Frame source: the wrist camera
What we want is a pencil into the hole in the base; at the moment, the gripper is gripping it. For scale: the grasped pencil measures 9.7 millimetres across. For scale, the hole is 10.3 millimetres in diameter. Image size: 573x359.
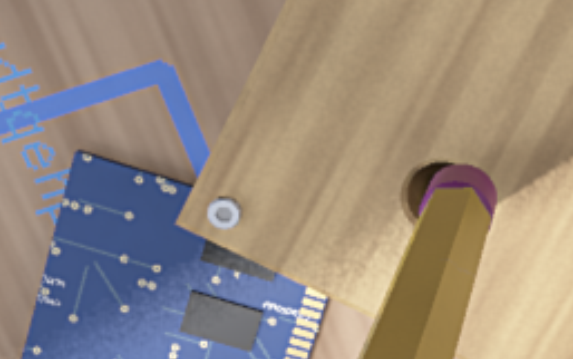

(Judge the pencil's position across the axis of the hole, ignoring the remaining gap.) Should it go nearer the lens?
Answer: No

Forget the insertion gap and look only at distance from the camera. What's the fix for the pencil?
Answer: Move it away from the camera.

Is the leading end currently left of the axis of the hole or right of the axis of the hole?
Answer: Right

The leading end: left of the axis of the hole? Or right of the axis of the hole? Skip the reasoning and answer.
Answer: Right

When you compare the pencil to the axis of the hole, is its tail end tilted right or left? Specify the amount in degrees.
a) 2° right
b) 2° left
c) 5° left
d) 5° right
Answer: c

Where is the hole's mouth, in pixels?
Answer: (442, 197)

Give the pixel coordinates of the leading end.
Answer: (463, 195)

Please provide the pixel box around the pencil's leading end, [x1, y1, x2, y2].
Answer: [435, 169, 490, 221]

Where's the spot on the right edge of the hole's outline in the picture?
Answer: (478, 200)

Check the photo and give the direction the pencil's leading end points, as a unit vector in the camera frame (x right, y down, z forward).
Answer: [0.01, -0.31, 0.95]

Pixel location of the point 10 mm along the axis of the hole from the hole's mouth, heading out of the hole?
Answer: (439, 219)

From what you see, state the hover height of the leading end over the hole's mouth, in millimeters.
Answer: 5

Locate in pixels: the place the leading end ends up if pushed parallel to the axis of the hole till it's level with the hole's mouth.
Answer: (463, 185)
